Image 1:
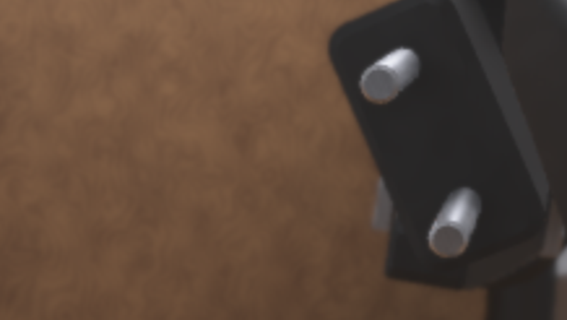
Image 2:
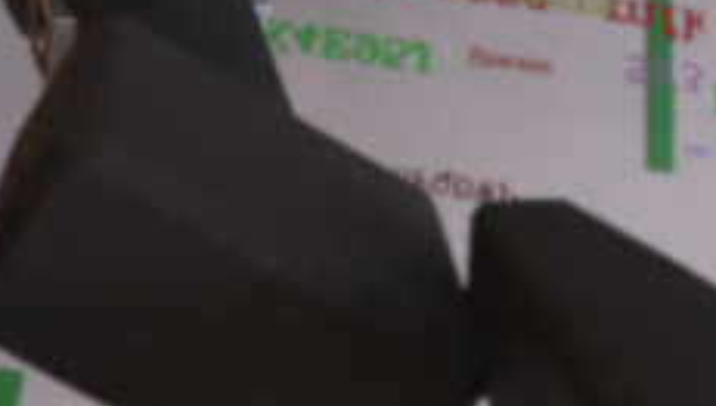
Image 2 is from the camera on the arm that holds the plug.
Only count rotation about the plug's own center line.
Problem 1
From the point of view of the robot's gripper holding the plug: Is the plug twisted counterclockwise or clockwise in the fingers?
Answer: Clockwise
